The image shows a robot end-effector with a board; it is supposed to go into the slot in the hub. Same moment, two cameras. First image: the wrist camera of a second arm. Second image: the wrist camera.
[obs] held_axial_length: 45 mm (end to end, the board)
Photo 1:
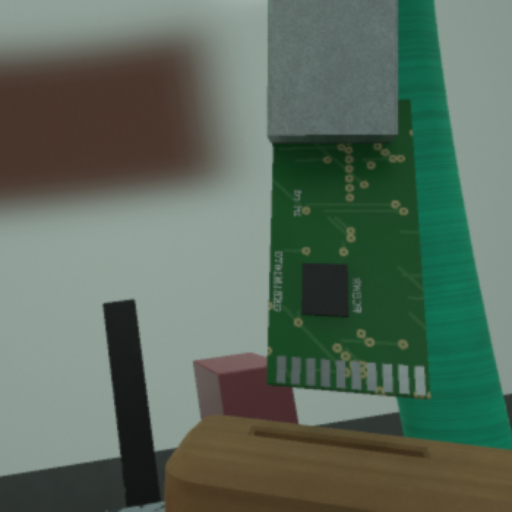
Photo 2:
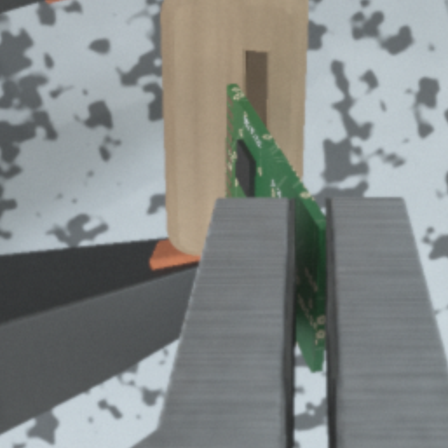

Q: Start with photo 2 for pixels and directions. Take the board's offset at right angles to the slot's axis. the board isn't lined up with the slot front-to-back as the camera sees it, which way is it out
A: back, away from the camera

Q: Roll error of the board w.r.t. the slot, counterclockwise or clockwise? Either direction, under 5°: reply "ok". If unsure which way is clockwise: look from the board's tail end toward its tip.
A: ok

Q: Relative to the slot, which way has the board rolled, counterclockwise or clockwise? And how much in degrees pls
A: clockwise, 1°

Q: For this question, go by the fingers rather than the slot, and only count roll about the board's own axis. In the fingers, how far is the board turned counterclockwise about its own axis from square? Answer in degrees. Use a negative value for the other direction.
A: -3

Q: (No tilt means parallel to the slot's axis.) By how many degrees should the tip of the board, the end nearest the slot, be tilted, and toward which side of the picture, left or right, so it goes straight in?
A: 18° to the right

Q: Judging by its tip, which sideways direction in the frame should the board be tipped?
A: Right

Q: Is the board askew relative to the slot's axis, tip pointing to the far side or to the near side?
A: far side

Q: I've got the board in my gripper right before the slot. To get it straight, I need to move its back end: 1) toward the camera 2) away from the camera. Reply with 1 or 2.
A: 2

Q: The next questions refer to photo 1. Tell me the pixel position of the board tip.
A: (345, 392)

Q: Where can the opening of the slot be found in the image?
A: (335, 441)

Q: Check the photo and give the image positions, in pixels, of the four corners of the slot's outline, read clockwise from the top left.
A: (254, 426), (423, 447), (426, 457), (251, 434)

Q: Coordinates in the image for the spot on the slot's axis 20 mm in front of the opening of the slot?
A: (335, 298)

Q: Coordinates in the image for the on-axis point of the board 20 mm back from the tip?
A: (342, 250)

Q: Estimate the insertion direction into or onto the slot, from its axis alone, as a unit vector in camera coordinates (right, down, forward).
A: [-0.03, 1.00, -0.09]

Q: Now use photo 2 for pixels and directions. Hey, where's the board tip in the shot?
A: (230, 144)

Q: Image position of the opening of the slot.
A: (255, 116)

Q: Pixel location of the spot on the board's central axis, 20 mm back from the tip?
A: (265, 204)

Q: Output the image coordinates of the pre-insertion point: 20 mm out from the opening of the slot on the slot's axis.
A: (249, 174)

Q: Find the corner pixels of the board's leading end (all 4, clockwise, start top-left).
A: (226, 83), (236, 83), (234, 201), (224, 202)

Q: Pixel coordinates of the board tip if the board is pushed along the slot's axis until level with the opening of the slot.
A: (233, 122)

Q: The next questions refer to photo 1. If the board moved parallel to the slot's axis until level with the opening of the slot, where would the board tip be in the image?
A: (345, 450)
